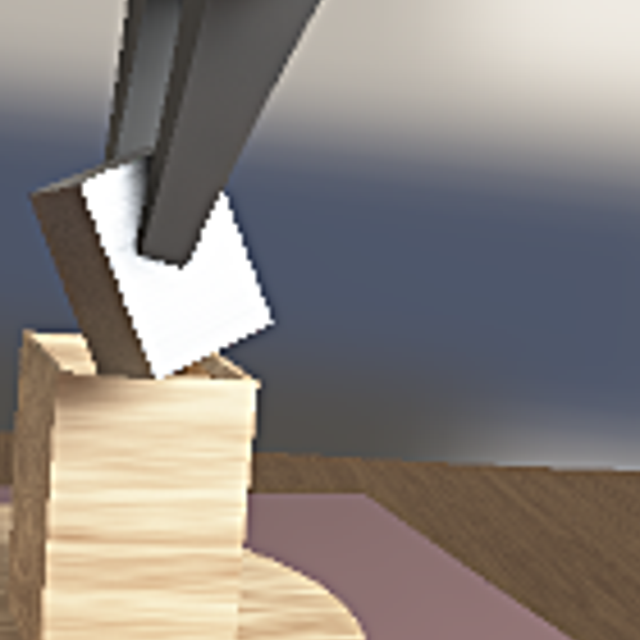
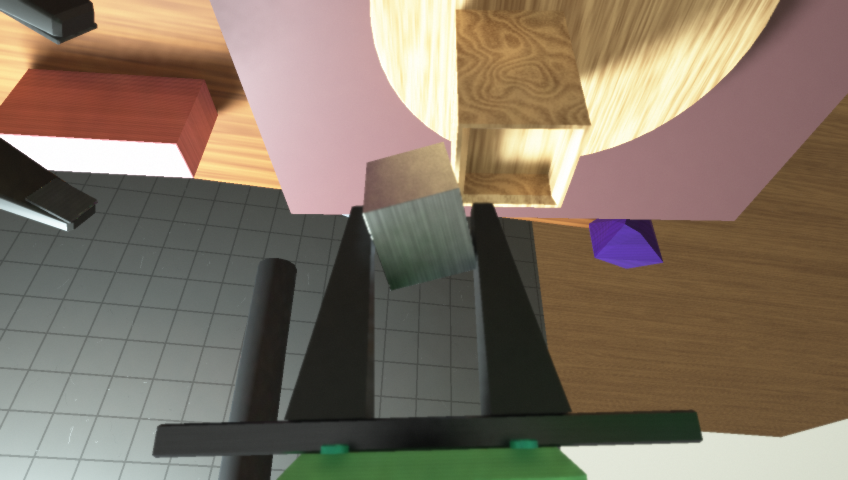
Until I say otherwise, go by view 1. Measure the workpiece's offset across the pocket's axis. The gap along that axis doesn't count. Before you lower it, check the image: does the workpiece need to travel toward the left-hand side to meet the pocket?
Yes
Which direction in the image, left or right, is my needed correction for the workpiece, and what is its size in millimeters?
Left, 7.7 mm
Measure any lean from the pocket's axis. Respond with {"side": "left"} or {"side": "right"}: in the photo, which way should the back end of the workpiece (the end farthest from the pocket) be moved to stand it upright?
{"side": "right"}
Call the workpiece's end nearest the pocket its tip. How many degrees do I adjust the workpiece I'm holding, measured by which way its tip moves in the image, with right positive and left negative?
-26.7°
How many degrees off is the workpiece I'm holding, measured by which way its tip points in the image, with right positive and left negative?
26.7°
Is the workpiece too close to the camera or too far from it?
Too close
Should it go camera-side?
No.
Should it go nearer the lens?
No
